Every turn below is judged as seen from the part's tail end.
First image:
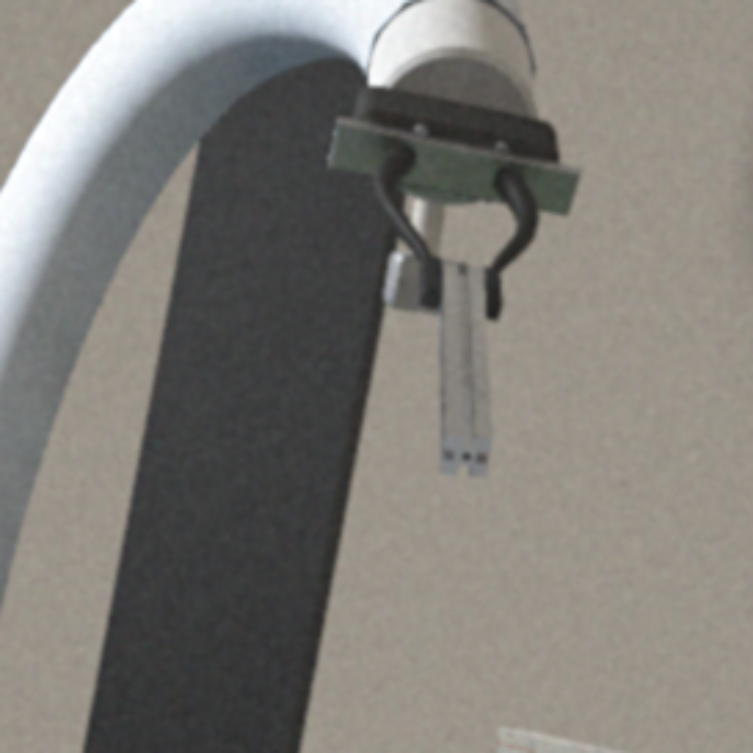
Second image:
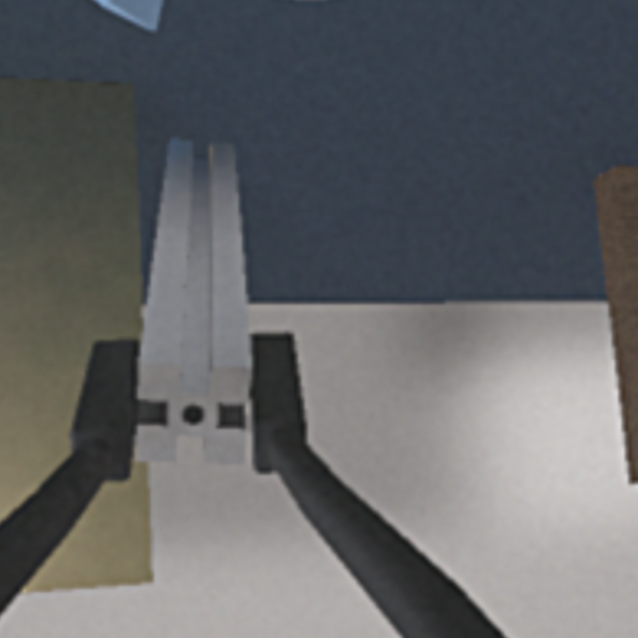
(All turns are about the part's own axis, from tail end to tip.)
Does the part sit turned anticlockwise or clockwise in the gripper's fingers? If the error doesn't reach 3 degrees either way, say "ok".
Clockwise
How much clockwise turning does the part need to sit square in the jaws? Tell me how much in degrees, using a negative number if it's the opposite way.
-7
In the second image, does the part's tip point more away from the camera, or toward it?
Away
